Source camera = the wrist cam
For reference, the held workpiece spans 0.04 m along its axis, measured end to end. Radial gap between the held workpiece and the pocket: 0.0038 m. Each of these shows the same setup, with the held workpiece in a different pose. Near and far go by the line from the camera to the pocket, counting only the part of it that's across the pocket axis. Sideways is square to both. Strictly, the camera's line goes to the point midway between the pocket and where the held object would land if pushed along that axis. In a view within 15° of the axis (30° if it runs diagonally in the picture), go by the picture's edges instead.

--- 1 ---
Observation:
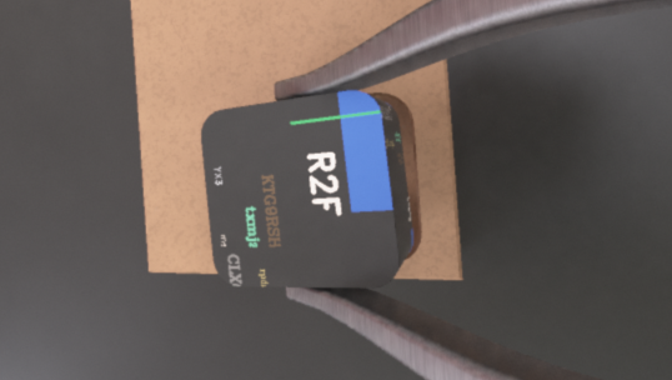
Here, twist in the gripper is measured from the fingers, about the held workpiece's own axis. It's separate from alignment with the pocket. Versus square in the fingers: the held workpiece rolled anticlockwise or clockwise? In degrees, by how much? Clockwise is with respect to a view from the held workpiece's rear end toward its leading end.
anticlockwise, 2.9°
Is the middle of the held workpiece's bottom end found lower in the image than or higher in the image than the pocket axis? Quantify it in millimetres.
lower, 0.3 mm
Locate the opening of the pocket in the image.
(327, 180)
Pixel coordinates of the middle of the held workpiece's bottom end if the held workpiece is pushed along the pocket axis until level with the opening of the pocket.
(327, 181)

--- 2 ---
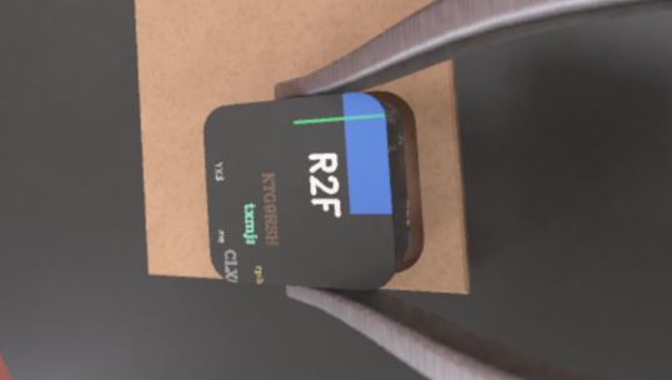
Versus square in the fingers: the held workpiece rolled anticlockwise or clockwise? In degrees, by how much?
0.0°
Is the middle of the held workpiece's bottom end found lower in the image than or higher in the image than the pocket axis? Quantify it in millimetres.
0.0 mm
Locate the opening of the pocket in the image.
(324, 183)
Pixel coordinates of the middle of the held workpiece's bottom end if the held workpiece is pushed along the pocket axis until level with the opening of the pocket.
(324, 183)

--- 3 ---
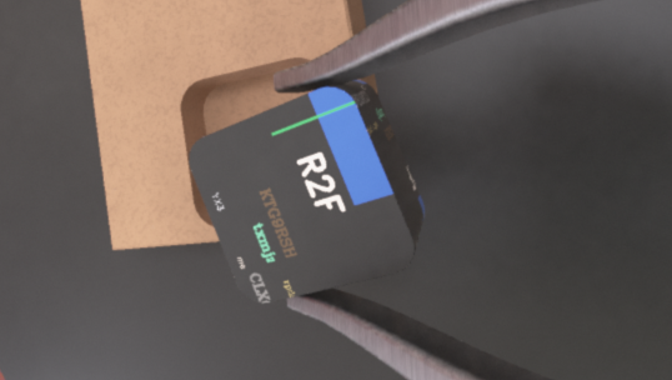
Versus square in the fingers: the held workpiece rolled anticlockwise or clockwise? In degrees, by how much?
anticlockwise, 16.8°
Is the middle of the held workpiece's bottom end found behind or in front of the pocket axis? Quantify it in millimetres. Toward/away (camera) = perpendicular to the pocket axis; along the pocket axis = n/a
in front, 27.8 mm
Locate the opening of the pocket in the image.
(256, 145)
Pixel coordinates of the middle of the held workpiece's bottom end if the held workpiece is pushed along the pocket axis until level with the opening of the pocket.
(330, 172)

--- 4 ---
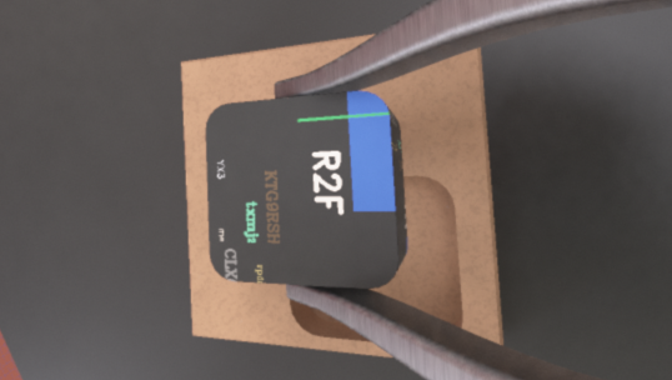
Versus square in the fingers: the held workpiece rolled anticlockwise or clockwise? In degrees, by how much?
clockwise, 0.1°
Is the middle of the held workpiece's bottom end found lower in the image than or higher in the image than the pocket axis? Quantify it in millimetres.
higher, 27.7 mm
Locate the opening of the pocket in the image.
(367, 259)
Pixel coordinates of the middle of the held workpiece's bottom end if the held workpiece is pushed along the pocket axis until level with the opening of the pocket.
(335, 185)

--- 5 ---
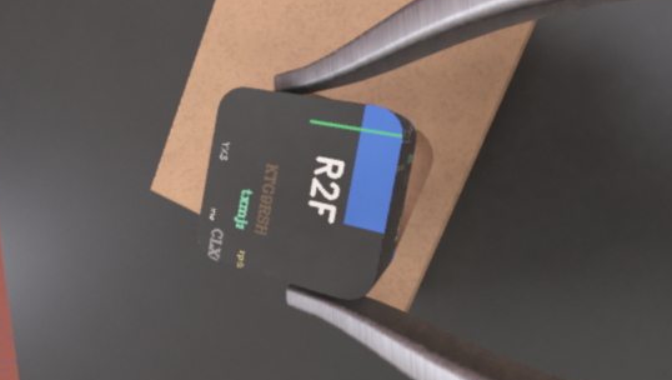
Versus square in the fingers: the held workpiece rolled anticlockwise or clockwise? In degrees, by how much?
clockwise, 13.8°
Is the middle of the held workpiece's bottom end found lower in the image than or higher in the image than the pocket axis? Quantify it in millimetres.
higher, 2.3 mm
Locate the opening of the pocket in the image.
(331, 182)
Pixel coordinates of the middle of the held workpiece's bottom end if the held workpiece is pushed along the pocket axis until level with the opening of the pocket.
(339, 177)

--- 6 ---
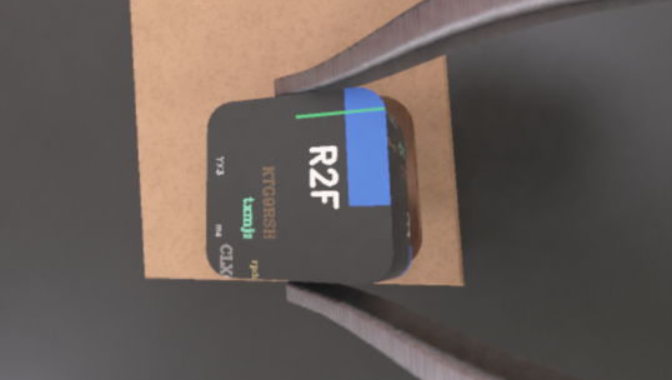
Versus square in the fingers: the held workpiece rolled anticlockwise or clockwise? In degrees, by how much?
anticlockwise, 0.7°
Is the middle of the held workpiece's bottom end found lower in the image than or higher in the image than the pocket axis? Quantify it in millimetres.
lower, 4.1 mm
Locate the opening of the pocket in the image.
(326, 184)
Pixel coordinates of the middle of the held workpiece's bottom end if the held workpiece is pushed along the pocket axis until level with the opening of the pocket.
(327, 195)

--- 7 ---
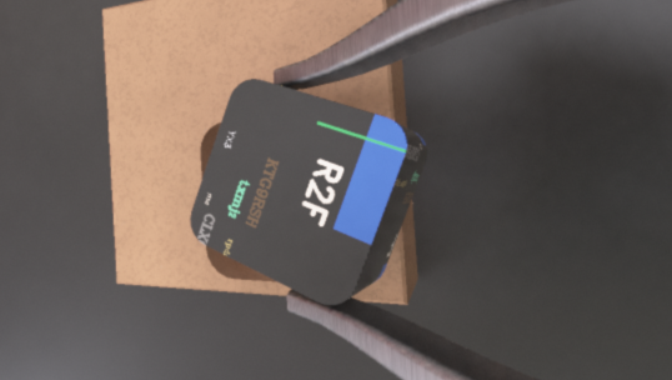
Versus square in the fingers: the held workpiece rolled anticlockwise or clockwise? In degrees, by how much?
clockwise, 22.3°
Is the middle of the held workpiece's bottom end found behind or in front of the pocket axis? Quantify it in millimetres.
in front, 20.5 mm
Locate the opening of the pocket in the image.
(277, 199)
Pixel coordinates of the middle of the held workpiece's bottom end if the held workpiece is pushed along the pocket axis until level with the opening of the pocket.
(330, 185)
